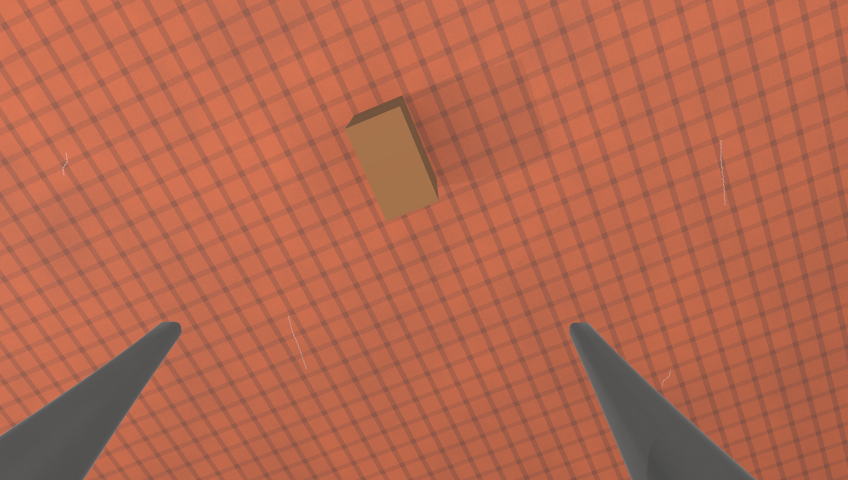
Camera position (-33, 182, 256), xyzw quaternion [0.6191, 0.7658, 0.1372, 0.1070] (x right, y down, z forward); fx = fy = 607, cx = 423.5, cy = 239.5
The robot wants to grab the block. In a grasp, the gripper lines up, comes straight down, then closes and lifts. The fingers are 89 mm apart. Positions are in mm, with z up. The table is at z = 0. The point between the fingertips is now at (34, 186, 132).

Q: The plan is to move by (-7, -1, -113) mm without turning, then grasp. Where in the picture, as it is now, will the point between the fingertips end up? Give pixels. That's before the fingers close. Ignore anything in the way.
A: (396, 176)

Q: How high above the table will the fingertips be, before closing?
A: 19 mm

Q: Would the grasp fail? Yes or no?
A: No
